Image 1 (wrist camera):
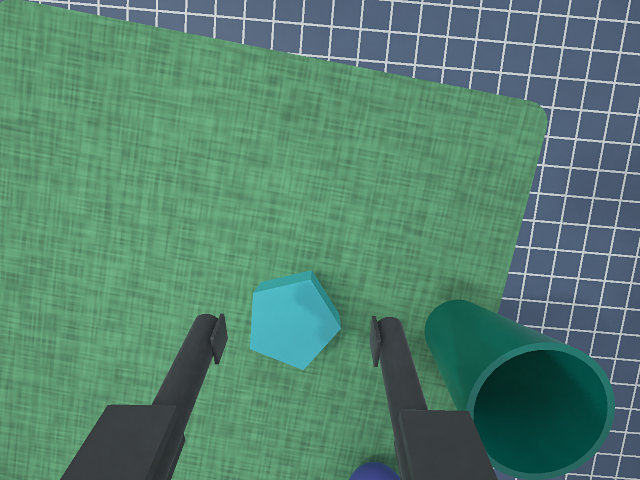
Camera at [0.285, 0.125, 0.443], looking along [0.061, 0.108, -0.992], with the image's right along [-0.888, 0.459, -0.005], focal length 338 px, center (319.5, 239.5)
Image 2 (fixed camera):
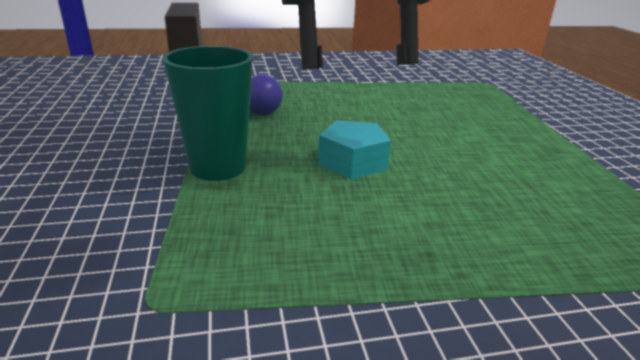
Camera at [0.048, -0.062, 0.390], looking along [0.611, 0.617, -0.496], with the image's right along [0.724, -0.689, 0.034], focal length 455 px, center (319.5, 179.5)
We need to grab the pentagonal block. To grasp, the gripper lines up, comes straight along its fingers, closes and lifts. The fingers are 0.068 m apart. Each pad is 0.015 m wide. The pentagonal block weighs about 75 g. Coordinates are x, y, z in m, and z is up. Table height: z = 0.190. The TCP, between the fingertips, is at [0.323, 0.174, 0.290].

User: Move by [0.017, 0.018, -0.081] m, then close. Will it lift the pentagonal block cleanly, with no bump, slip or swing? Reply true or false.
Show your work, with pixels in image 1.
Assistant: Open fingertips: [249, 315] and [343, 316]
Their height above the table: 0.019 m
Way in: clear.
The fingers overlap it by 0.014 m from their tips.
Width at the pads: 0.062 m
Once gripped, the pads press on it head-on.
Weight: about 75 g
Center of mass: [293, 316]
The pads can hold that.
Answer: true
